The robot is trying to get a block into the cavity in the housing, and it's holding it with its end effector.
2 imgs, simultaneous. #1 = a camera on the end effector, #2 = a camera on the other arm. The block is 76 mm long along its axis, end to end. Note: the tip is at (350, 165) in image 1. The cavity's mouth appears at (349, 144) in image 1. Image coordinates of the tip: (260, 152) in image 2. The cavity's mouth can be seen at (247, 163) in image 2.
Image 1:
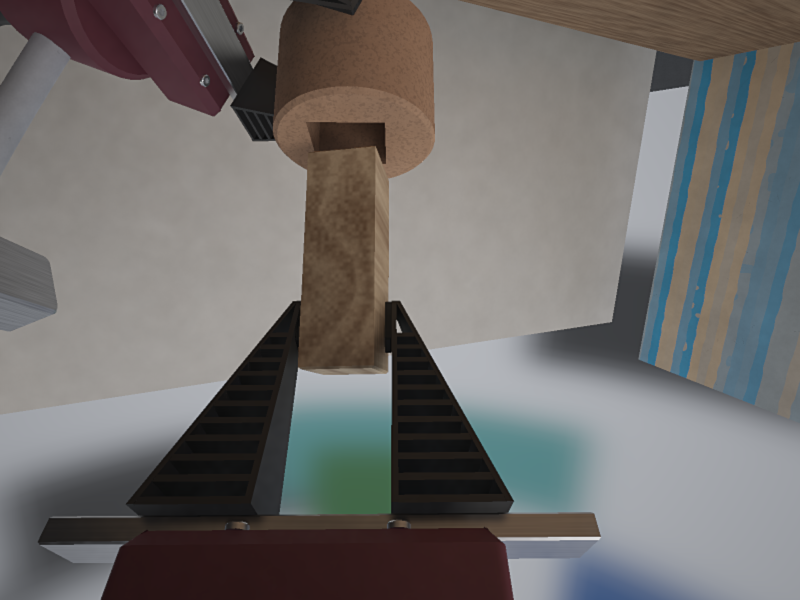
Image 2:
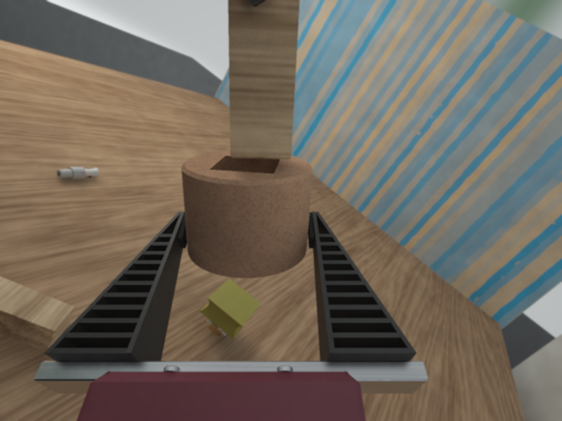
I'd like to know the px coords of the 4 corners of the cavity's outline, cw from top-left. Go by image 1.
(305, 122), (385, 122), (386, 164), (318, 163)
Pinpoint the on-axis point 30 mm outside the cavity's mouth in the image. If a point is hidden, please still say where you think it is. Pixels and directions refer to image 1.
(347, 221)
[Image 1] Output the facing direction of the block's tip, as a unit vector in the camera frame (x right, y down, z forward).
[0.00, -0.97, 0.24]
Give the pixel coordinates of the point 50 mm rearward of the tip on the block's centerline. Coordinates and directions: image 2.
(262, 21)
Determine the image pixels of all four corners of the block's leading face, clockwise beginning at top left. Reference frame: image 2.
(235, 147), (283, 148), (288, 159), (232, 158)
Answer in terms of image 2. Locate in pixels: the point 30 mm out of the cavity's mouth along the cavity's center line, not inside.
(247, 91)
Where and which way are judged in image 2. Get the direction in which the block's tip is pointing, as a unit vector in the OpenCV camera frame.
[-0.04, 0.93, 0.37]
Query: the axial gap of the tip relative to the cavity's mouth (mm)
5.2 mm
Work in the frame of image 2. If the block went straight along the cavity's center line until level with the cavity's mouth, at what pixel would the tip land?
(259, 164)
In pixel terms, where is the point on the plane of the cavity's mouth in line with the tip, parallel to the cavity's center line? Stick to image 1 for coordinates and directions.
(351, 153)
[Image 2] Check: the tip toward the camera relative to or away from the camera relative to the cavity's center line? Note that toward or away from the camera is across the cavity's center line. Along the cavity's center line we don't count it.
Toward
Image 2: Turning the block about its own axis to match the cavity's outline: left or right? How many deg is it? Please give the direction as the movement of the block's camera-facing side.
Left, 10 degrees
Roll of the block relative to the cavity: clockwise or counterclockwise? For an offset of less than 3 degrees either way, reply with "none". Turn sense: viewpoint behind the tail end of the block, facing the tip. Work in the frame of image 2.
Counterclockwise
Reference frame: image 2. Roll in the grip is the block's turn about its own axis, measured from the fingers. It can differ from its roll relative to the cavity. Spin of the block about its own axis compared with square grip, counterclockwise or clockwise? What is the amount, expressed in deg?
Counterclockwise, 10 degrees
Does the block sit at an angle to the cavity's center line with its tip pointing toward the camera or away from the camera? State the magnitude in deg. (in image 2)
0 degrees
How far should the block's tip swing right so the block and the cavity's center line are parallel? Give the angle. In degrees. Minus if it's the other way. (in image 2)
0
